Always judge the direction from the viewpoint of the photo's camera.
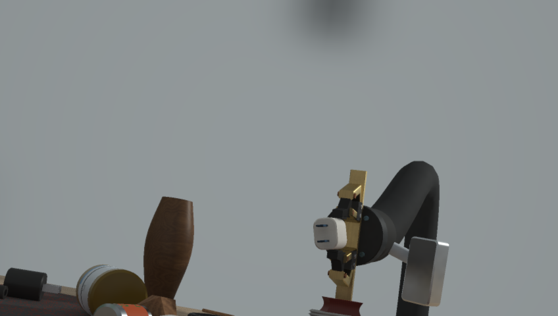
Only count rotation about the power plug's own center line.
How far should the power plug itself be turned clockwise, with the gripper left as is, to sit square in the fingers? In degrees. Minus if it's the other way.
12.4
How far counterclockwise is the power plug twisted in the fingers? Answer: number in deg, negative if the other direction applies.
12.4
